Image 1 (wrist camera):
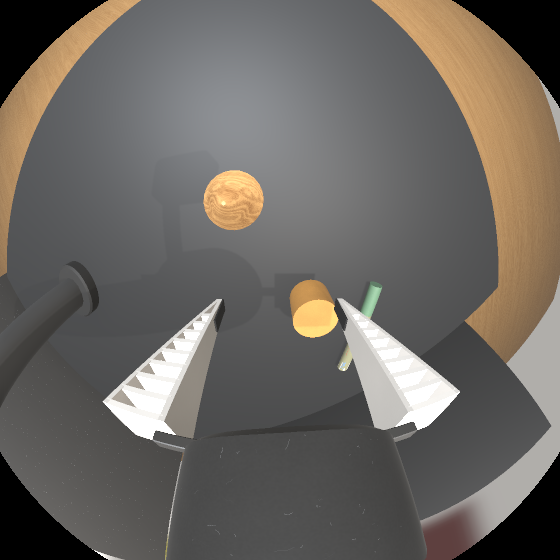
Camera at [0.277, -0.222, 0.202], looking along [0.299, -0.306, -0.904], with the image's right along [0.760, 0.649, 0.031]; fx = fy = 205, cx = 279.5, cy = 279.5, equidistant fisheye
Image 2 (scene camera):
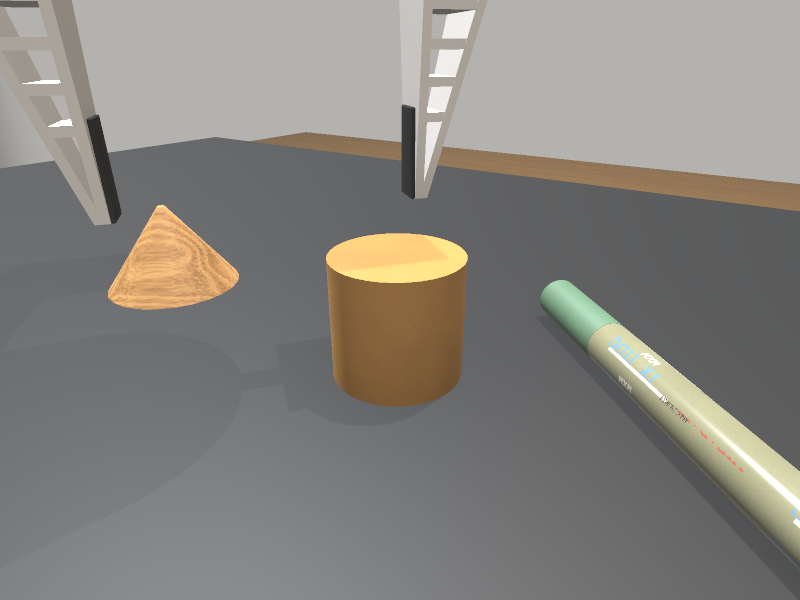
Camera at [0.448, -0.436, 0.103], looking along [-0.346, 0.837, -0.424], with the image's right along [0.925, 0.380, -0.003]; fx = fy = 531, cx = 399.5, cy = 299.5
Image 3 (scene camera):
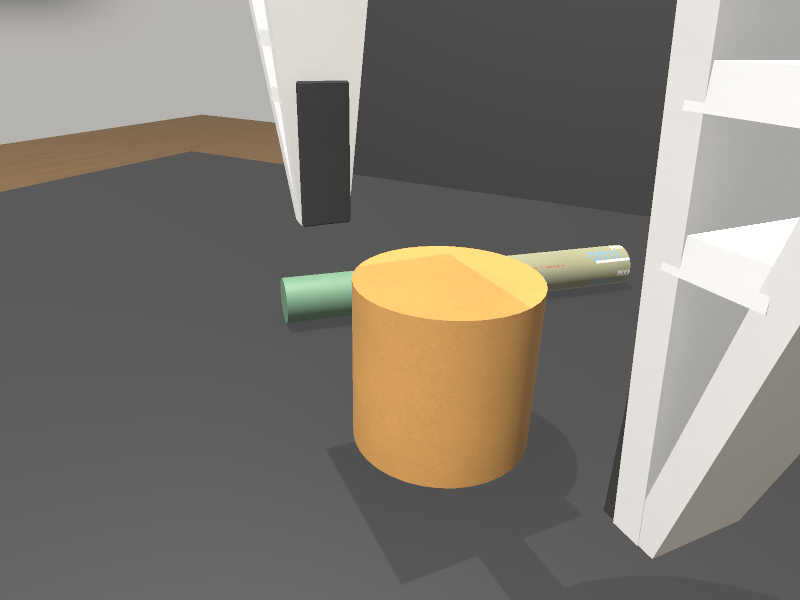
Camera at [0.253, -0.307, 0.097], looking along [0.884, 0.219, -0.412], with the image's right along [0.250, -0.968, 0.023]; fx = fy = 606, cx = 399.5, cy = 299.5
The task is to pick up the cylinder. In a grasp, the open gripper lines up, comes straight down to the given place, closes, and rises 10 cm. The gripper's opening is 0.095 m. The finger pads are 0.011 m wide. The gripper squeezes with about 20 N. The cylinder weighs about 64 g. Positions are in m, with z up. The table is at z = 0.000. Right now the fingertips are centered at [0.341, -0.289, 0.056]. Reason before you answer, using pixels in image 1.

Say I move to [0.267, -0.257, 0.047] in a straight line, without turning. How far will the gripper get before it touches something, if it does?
Path of the gripper's tip: [280, 304] to [233, 217]
Height above the table: 0.056 m to 0.047 m
Nothing is in the way.
Answer: All the way
